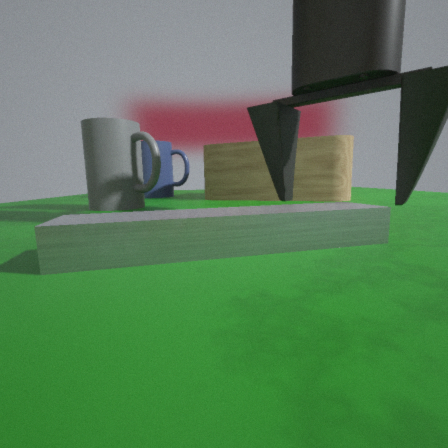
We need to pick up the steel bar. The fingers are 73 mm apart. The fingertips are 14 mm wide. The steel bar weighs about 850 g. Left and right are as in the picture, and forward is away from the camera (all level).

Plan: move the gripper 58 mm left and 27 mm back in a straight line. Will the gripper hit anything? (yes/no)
yes
